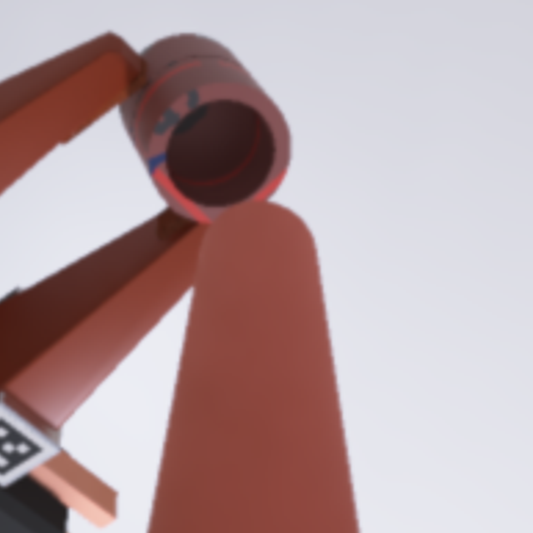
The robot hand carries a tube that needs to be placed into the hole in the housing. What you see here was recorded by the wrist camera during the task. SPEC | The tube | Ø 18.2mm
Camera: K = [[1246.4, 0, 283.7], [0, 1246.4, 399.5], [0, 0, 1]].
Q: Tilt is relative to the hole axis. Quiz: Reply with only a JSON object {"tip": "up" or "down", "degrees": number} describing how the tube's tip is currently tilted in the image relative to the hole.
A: {"tip": "down", "degrees": 11}
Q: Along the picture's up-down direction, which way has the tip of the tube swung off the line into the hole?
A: Downward
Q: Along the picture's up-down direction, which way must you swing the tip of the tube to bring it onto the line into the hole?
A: Upward
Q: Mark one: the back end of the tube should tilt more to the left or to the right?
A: right
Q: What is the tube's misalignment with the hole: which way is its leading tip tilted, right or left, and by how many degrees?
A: Right, 15 degrees
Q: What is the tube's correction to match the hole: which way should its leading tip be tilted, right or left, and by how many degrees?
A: Left, 15 degrees
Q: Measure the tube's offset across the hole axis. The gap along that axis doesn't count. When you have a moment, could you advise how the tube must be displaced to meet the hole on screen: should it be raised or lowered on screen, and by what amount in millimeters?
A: Raised, 6.8 mm
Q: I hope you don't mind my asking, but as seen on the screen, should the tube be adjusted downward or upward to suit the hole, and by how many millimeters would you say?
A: Upward, 6.8 mm
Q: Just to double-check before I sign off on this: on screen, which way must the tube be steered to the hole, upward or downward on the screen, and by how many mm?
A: Upward, 6.8 mm
